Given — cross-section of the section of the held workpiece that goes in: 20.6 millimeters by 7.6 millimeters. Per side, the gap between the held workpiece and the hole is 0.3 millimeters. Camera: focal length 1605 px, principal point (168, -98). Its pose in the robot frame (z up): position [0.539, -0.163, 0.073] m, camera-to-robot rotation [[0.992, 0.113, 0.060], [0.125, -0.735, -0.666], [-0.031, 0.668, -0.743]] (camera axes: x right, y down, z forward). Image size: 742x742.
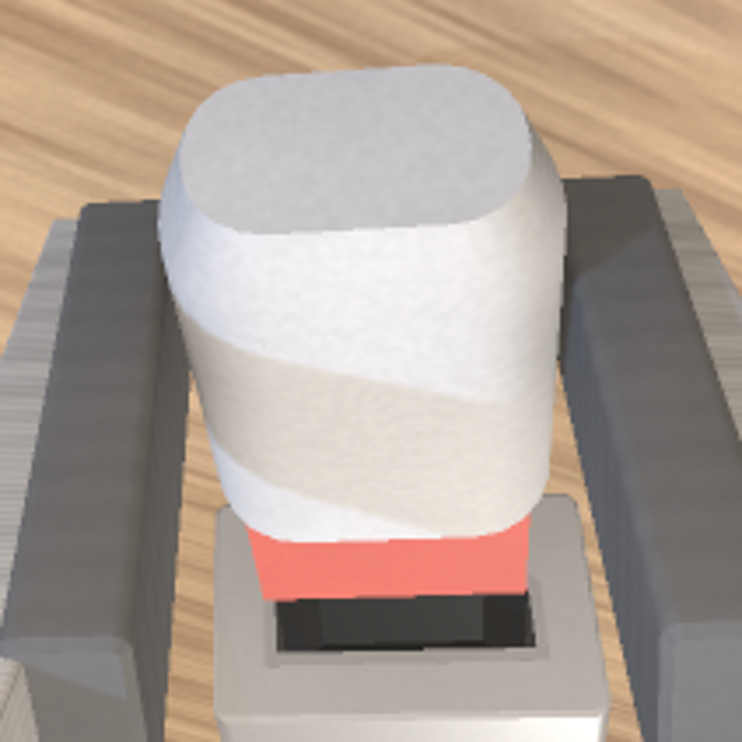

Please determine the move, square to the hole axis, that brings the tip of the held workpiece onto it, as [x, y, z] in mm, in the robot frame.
[0.6, 0.2, 0.8]
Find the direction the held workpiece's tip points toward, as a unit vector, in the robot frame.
[0.26, -0.96, -0.06]
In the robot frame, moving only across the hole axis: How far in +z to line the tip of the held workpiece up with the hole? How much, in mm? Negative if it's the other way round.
0.8
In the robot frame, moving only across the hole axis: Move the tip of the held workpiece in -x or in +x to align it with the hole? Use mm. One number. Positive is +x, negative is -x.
0.6
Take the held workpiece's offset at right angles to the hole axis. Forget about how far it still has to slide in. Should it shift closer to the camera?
Yes
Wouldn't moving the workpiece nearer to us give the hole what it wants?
Yes
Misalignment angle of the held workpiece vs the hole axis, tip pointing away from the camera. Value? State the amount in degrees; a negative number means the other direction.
4
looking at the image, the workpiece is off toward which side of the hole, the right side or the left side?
the left side
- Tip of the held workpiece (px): (390, 550)
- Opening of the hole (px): (401, 601)
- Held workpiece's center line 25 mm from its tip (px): (376, 402)
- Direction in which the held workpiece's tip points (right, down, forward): [0.14, 0.70, 0.70]
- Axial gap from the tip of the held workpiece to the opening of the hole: 7.6 mm
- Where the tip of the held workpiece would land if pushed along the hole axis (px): (393, 592)
